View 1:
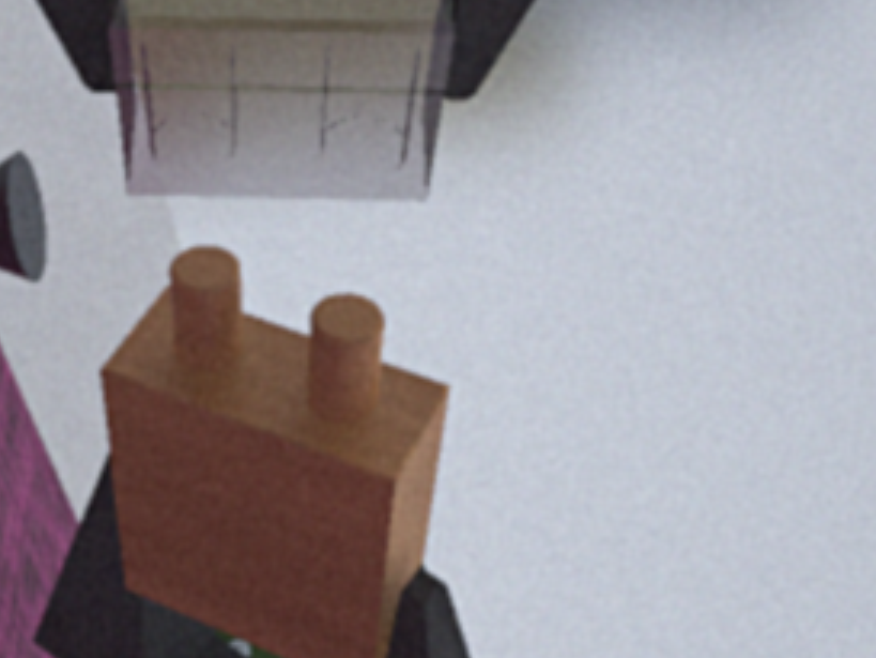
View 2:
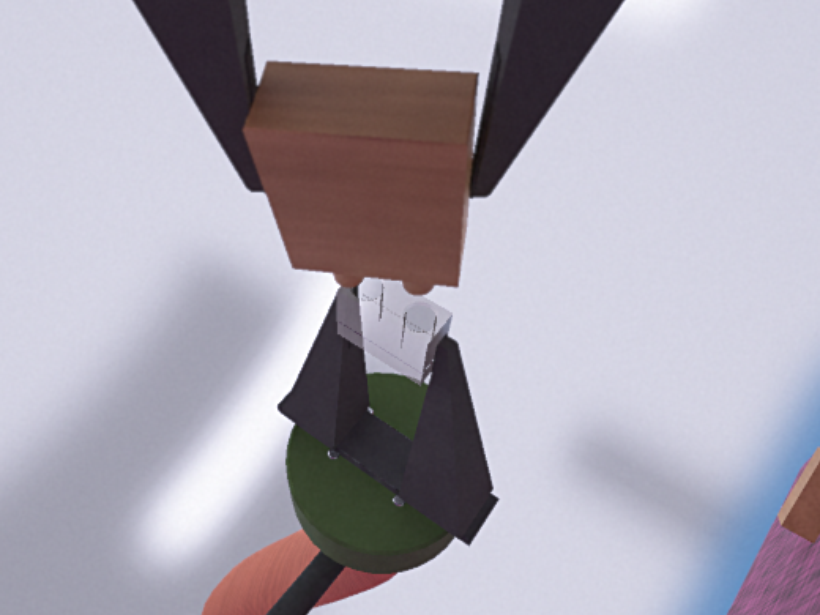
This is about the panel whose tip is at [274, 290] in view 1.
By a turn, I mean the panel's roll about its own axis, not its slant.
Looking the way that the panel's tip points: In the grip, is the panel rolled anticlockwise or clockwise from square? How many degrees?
clockwise, 9.1°

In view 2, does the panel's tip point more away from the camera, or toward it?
away

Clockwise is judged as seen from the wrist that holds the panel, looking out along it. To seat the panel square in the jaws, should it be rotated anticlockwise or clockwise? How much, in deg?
anticlockwise, 9.1°
